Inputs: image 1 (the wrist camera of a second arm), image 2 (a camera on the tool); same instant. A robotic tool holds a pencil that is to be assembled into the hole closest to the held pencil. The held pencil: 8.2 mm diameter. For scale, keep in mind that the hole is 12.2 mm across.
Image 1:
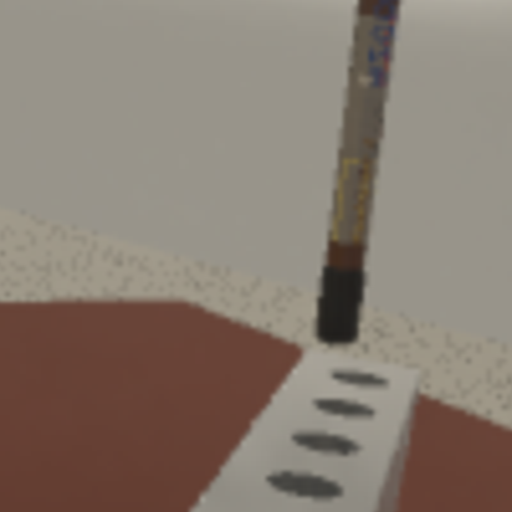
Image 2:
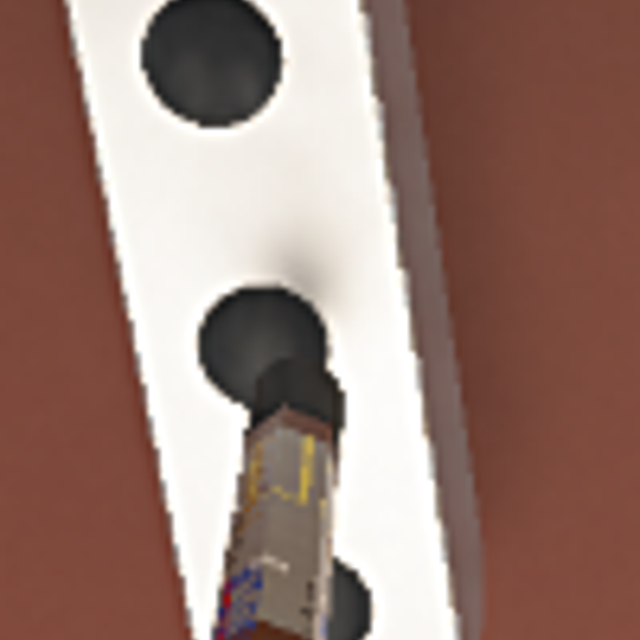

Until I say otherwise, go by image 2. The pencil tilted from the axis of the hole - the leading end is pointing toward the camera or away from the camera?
Away
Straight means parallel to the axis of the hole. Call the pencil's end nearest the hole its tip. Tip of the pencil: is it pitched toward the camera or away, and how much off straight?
Away, 4°
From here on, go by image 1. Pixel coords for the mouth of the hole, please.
[344, 408]
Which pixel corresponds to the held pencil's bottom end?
[335, 341]
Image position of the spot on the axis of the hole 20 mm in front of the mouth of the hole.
[362, 305]
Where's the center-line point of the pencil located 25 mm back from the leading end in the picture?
[352, 210]
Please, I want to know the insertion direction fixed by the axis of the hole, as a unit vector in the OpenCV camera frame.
[-0.14, 0.95, 0.27]
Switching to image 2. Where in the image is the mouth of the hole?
[263, 348]
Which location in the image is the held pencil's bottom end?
[298, 398]
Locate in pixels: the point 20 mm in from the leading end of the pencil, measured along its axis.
[289, 476]
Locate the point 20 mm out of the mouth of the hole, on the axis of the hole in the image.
[245, 432]
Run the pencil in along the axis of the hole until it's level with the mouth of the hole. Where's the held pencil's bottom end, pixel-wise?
[307, 348]
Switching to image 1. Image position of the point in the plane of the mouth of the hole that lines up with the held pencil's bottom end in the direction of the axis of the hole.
[324, 403]
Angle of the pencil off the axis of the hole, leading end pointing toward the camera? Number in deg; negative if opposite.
-3
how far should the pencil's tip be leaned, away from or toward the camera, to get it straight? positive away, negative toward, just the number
-3°
